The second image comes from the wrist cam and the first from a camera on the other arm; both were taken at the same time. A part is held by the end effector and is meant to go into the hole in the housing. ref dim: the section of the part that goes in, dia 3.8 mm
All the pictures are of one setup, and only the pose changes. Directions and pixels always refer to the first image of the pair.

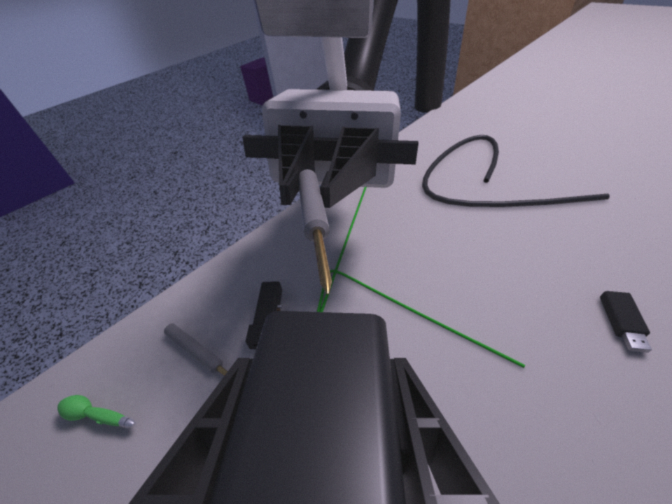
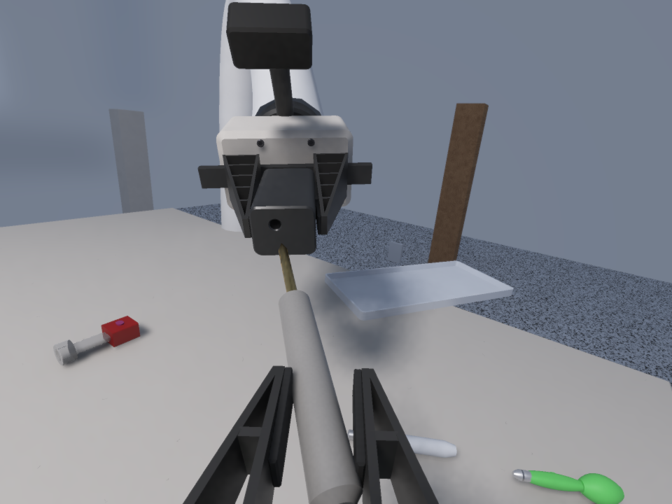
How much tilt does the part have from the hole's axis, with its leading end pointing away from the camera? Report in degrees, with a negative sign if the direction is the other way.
-0.7

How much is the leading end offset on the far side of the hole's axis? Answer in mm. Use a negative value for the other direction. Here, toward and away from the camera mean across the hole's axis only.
1

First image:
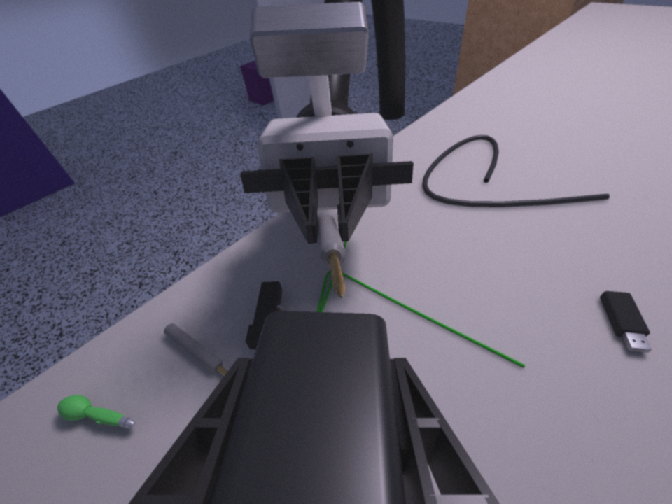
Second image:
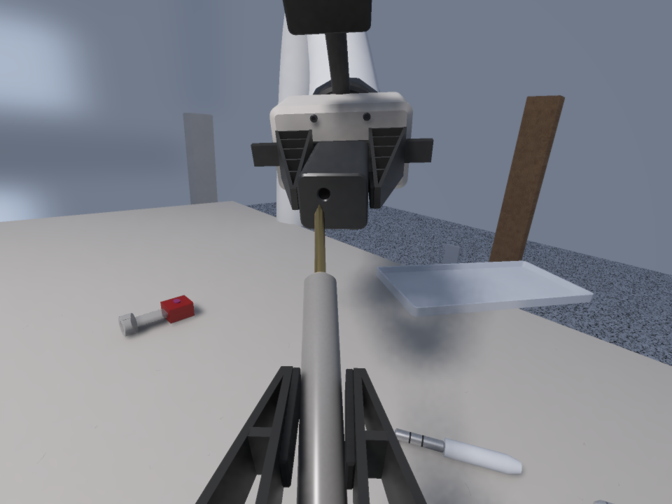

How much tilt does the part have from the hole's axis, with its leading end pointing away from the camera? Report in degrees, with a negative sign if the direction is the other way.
-16.0

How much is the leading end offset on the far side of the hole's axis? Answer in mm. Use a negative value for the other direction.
-1

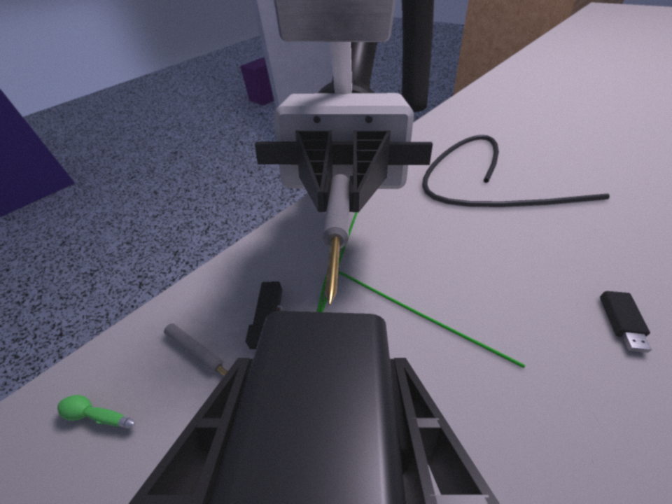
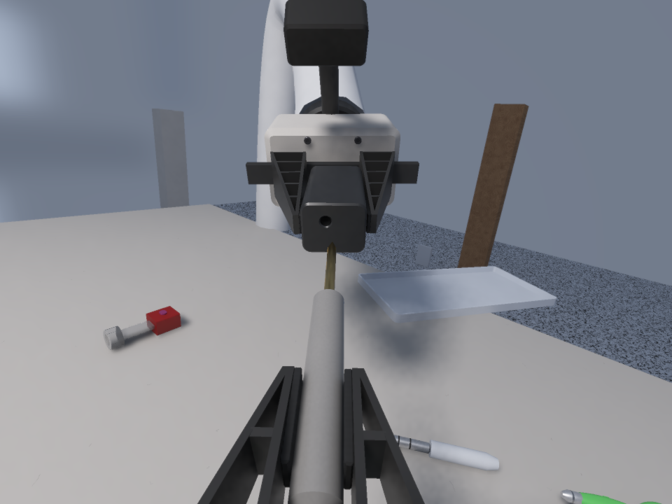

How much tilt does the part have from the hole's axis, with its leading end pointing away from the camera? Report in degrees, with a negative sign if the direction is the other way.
0.0

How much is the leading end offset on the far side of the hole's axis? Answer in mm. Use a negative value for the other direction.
3

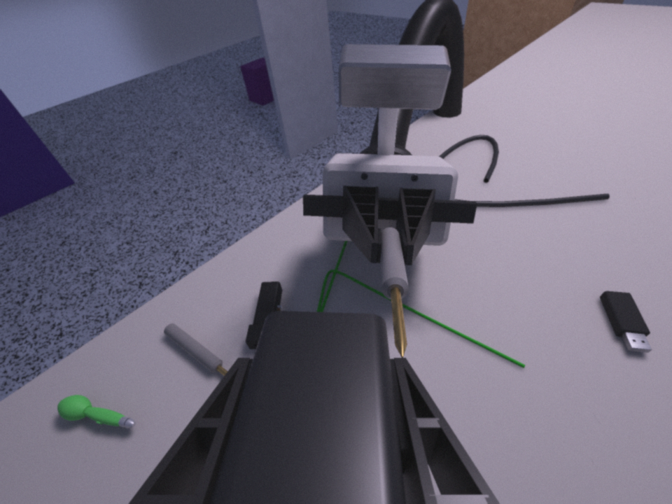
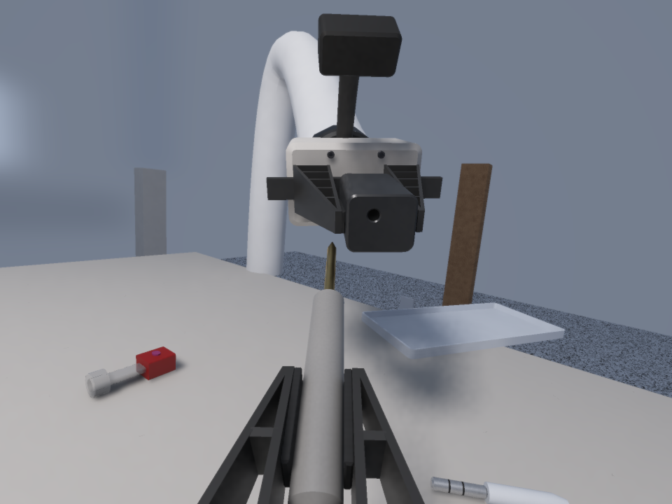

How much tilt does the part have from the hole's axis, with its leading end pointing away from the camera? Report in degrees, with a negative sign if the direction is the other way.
-10.1

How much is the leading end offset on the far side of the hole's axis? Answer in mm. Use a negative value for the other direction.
13

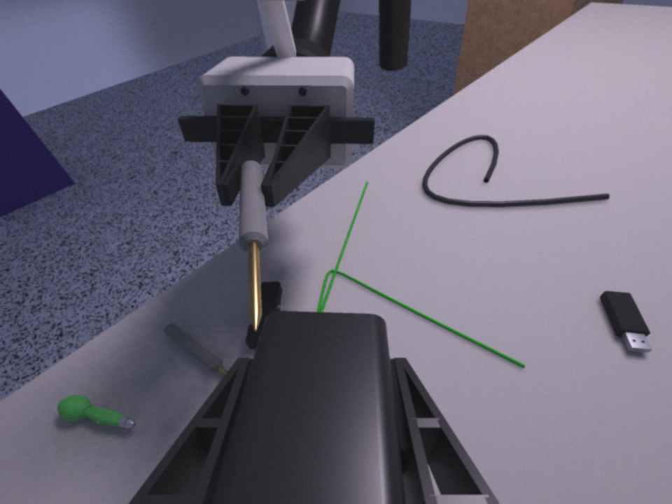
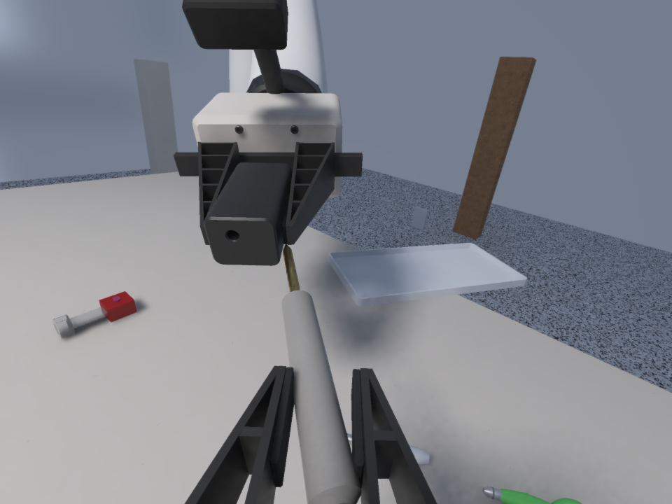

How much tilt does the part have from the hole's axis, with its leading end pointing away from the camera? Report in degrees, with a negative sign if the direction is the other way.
4.3

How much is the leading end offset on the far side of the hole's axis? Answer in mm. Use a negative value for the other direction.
6
